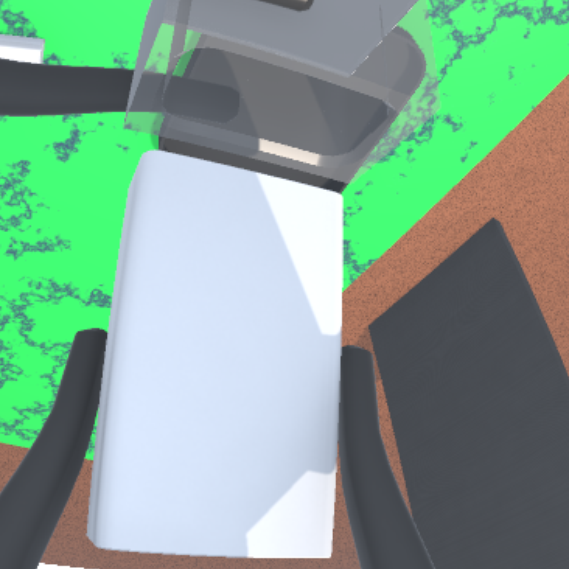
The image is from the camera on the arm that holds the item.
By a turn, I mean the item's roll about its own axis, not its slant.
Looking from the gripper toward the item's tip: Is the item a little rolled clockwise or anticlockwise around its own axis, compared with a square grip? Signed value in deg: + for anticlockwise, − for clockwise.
-20
